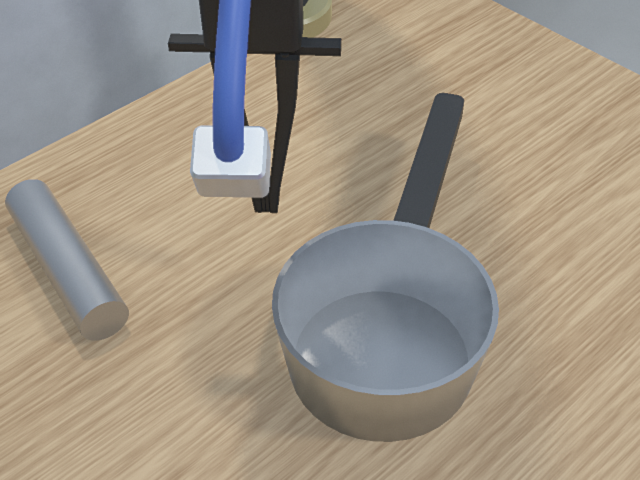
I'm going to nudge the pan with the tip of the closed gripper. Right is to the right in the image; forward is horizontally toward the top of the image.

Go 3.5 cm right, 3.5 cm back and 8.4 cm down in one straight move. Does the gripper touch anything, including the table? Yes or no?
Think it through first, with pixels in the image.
Path of the gripper's tip: (267, 206) to (323, 333)
Height above the table: 7.3 cm to -1.1 cm
After 4.2 cm, a finger hits the pan at (304, 245).
Answer: Yes
